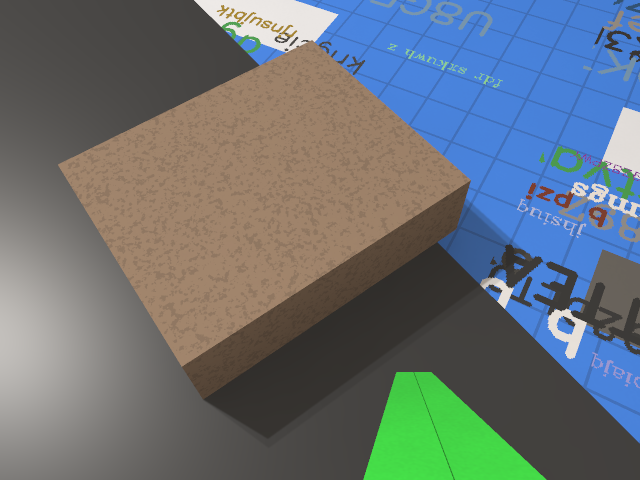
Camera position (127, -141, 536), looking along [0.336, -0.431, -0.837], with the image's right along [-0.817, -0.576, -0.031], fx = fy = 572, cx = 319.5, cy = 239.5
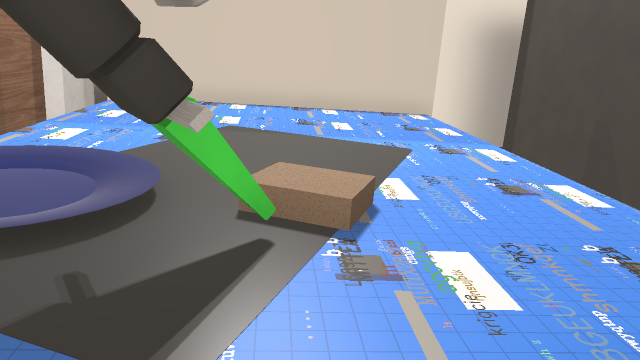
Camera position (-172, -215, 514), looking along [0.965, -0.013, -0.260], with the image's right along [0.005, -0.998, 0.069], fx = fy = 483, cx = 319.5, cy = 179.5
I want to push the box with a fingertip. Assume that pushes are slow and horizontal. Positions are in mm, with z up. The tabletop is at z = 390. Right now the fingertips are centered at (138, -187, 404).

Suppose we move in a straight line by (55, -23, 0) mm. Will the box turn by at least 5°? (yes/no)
no
